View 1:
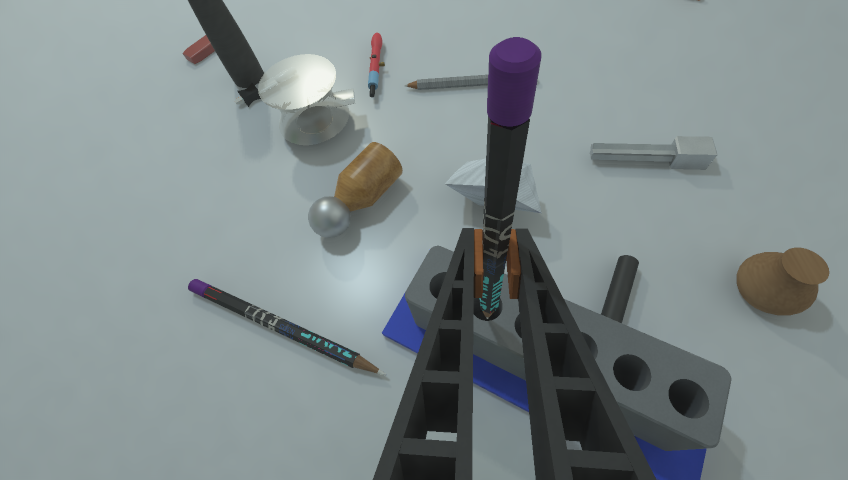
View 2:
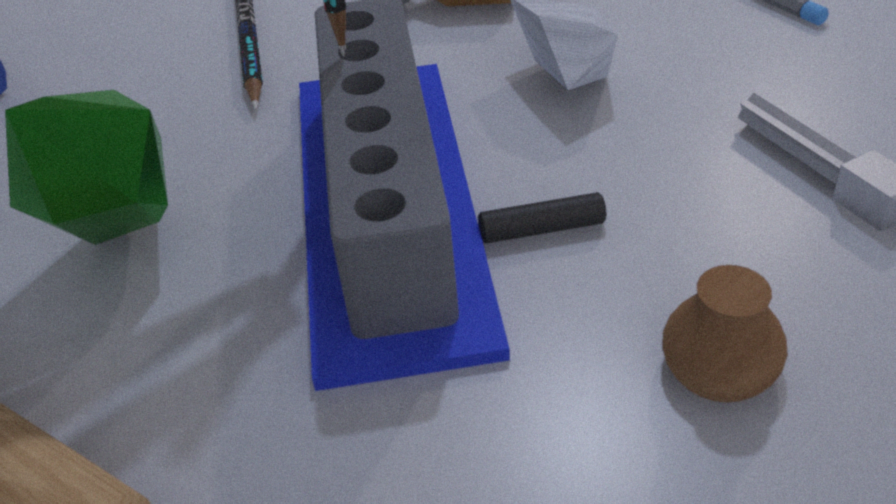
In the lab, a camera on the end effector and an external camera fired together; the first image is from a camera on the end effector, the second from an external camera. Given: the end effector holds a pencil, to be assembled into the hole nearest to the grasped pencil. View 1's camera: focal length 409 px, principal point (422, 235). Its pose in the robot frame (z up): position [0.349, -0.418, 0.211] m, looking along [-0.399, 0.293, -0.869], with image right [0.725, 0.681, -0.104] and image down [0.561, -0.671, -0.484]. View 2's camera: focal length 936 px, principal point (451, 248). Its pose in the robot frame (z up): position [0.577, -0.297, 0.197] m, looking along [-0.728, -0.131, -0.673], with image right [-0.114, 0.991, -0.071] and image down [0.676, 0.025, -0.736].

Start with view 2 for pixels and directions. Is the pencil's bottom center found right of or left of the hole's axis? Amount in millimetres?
Left, 5 mm
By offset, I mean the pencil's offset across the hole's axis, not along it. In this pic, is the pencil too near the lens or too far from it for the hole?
Too near
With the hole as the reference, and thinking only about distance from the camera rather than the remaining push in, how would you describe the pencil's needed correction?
Further from the camera
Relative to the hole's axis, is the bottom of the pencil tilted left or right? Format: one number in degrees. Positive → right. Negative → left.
0
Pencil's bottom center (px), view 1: (487, 317)
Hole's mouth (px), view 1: (486, 305)
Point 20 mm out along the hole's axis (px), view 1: (488, 287)
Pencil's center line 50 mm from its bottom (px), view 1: (492, 268)
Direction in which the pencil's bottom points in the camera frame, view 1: [0.10, 0.48, 0.87]
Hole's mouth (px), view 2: (358, 50)
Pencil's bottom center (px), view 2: (343, 55)
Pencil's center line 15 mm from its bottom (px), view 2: (336, 13)
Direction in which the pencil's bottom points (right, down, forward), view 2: [0.07, 0.74, 0.67]
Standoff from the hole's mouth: 0 mm
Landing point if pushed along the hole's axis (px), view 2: (343, 56)
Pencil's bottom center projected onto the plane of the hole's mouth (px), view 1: (487, 318)
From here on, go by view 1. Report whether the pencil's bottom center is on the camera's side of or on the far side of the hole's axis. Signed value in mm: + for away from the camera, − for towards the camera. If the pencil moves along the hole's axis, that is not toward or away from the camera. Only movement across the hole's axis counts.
-6
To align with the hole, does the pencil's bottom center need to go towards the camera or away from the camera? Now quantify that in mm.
Away, 6 mm
